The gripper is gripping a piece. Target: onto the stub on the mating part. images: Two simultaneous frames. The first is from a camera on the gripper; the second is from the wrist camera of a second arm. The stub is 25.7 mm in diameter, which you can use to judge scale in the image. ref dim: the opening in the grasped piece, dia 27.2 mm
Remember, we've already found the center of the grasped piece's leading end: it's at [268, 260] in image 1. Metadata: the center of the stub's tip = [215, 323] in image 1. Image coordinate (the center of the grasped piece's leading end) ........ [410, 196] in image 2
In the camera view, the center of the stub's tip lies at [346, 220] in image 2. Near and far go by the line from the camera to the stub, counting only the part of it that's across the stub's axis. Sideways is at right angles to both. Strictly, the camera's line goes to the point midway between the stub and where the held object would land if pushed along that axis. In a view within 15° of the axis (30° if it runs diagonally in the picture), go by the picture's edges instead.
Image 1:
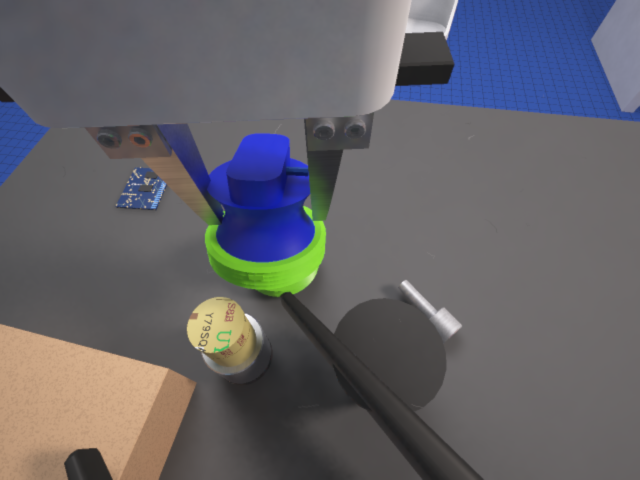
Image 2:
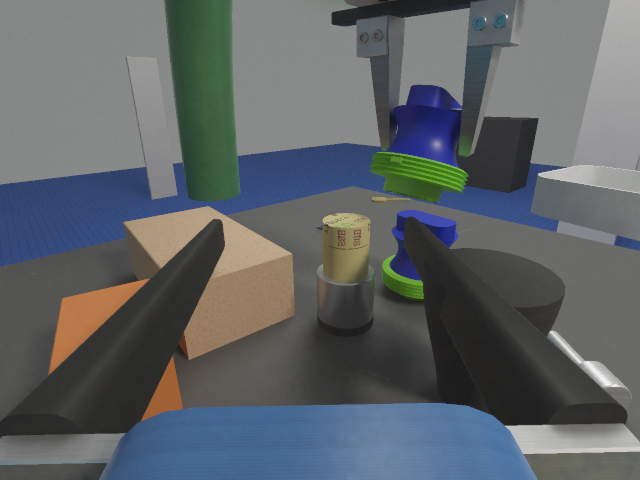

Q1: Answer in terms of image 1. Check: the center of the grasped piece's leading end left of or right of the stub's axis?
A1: Right
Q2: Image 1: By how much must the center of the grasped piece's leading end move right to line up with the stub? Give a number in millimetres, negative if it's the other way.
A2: -34
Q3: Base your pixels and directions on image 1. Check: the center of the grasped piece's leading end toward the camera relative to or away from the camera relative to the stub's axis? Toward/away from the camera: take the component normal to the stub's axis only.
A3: Away
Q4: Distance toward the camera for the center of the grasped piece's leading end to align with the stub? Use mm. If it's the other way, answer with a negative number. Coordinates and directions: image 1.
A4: 9
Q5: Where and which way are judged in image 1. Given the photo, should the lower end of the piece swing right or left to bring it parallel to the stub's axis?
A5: Right
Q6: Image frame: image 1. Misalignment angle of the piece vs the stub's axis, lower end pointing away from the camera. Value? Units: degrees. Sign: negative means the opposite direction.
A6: -15
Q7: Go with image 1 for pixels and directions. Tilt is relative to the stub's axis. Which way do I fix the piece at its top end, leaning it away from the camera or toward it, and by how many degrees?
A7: Toward the camera, 15°
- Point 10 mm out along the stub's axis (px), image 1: [209, 316]
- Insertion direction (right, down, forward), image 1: [0.02, 0.52, 0.85]
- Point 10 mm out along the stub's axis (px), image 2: [346, 202]
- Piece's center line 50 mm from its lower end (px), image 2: [436, 103]
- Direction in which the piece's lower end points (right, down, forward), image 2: [-0.24, 0.96, 0.13]
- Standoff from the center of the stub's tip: 11 mm
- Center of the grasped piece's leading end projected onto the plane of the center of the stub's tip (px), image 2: [408, 216]
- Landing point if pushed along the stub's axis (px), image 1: [272, 271]
